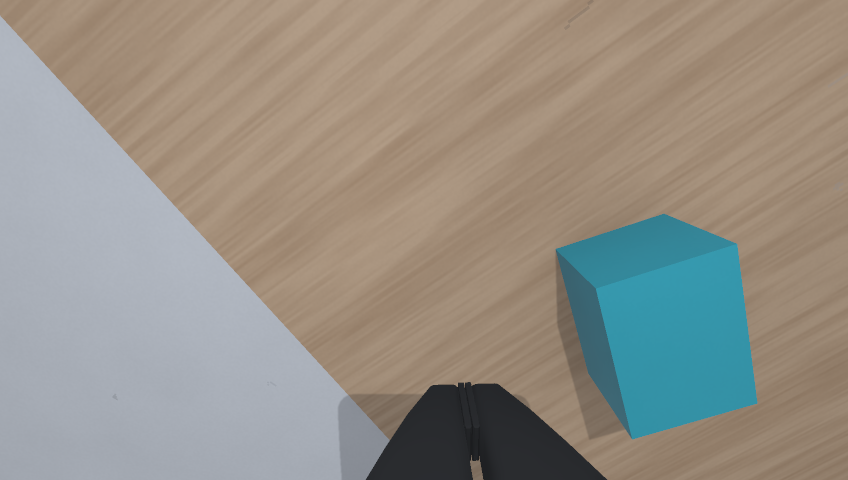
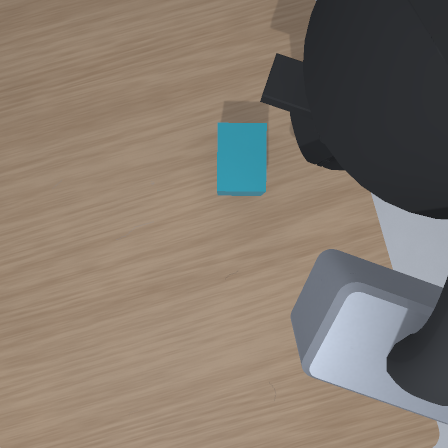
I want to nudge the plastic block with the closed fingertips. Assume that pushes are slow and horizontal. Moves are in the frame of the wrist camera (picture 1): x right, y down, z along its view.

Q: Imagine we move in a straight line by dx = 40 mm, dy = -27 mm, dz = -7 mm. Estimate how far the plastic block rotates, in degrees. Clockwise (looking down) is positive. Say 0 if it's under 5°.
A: 50

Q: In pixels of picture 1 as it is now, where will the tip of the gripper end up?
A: (657, 280)

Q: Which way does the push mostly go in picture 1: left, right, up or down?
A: right

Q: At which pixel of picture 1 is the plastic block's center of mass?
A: (648, 320)

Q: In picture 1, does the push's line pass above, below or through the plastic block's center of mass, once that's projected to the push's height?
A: Above it

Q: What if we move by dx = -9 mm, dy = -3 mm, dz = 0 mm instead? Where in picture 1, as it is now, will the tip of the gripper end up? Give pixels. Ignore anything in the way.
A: (424, 385)

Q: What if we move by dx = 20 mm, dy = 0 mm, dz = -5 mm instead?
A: (559, 407)
